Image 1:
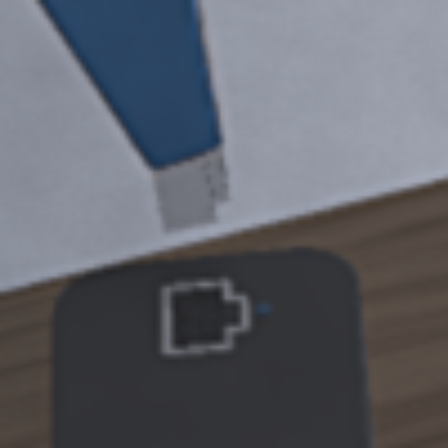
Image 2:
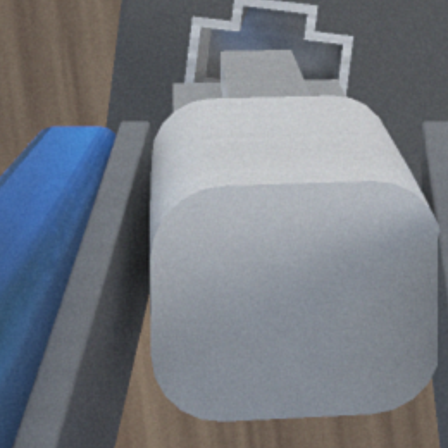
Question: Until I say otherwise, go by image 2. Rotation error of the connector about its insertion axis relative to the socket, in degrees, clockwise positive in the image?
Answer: -7
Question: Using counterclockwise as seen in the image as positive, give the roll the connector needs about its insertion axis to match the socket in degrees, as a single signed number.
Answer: -7
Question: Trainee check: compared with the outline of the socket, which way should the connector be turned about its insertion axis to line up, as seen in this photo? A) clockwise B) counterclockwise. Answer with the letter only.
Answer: A
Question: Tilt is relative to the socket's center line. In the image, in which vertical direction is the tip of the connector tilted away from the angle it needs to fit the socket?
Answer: Up
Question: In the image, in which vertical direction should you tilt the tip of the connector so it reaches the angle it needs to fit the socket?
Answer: Down
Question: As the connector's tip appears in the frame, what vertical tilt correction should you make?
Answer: Tip tilted down
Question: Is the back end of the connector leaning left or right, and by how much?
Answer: Right, 6°
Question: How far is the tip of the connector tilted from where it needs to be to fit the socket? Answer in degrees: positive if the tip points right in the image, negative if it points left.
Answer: -6°
